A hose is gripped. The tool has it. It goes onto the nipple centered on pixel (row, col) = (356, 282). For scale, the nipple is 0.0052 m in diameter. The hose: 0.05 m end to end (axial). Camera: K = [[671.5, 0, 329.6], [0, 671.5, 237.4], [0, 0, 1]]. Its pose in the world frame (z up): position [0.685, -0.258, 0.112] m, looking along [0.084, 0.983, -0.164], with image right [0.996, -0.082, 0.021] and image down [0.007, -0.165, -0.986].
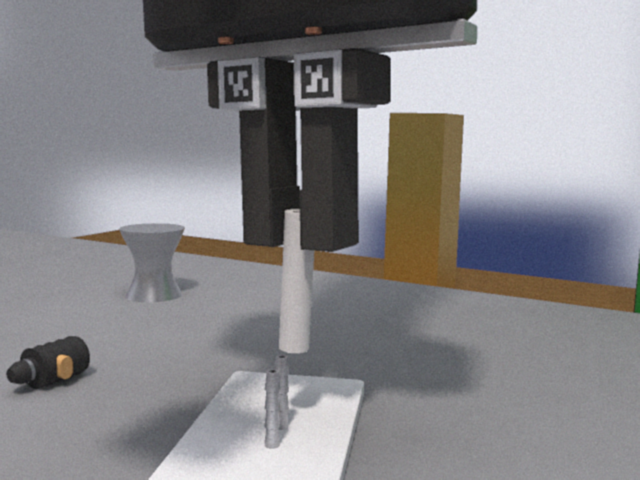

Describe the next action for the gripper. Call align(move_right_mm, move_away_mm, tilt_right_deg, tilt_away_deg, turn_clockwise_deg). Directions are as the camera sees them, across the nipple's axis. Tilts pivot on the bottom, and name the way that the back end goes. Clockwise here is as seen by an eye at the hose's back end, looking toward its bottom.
align(-4.2, -6.9, -2, 1, 0)
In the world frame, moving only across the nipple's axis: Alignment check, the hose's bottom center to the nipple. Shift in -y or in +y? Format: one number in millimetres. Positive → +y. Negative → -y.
-6.8
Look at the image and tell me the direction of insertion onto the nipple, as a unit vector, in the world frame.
[0.00, 0.00, -1.00]
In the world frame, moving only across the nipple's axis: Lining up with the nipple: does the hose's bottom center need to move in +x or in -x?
-x
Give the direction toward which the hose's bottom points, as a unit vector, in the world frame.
[-0.04, 0.02, -1.00]
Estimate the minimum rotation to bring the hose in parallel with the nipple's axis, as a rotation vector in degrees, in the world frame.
[-1, -2, 0]
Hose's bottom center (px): (293, 348)
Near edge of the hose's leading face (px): (293, 353)
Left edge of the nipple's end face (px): (276, 356)
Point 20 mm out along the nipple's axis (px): (282, 301)
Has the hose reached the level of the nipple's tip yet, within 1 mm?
Yes
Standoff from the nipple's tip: 0.7 mm
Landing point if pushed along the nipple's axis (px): (293, 350)
